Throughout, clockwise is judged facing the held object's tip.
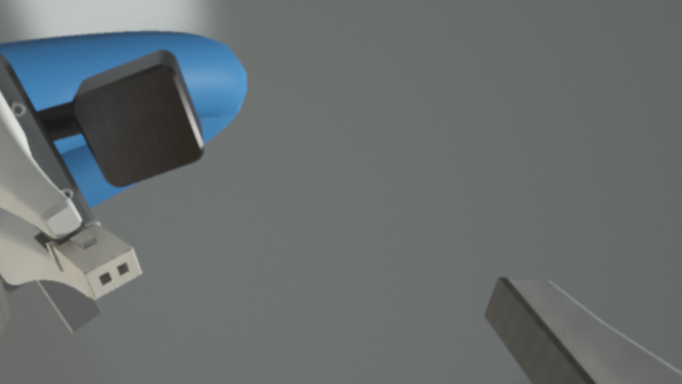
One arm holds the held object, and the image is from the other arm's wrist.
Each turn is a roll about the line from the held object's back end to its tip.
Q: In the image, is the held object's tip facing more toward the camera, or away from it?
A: toward
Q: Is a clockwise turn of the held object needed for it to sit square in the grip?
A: no
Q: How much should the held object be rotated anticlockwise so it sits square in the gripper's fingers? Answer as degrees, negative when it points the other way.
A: 7
